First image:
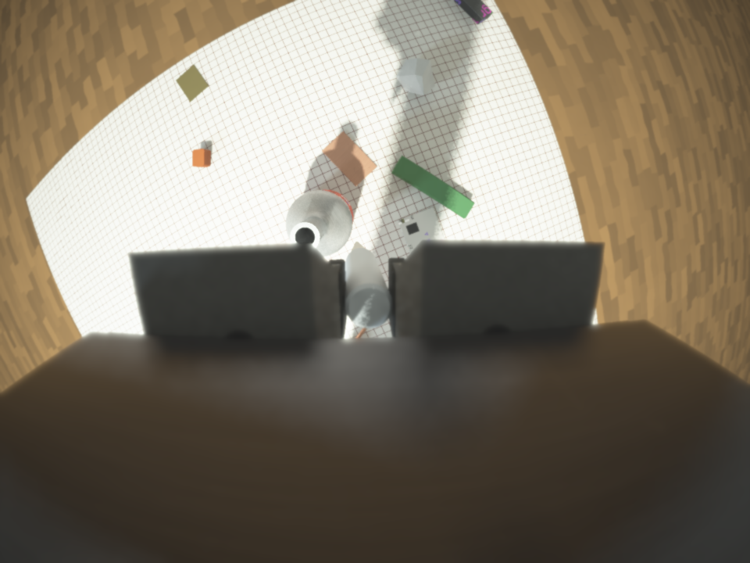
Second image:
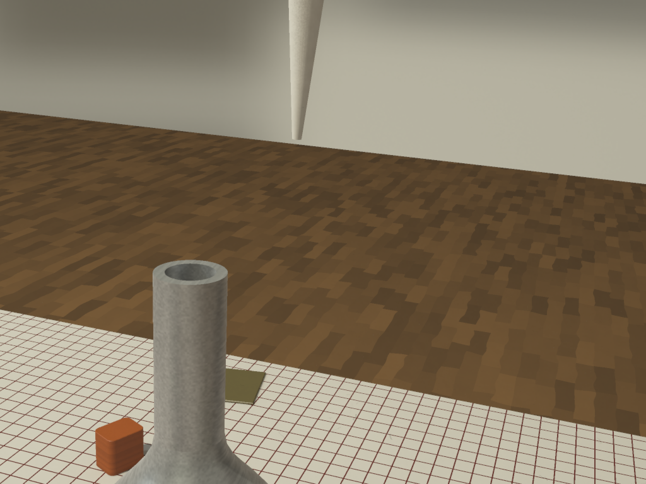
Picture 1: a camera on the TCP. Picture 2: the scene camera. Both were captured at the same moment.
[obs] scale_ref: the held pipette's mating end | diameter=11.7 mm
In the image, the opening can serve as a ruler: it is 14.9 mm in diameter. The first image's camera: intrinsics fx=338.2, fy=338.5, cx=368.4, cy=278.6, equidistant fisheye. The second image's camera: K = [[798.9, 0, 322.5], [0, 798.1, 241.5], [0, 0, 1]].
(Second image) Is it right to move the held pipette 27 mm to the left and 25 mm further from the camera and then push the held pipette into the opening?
Yes. It's already straight, so go ahead.
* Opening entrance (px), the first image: (304, 237)
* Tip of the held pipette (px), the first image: (356, 243)
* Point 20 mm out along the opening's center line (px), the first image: (300, 241)
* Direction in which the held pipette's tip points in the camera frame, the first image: [-0.07, -0.26, 0.96]
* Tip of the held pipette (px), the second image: (296, 138)
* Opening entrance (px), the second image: (190, 271)
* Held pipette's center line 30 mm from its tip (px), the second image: (305, 13)
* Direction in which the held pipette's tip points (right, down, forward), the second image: [-0.08, 0.95, 0.31]
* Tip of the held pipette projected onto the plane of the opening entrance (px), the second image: (289, 306)
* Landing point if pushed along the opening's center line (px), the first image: (356, 233)
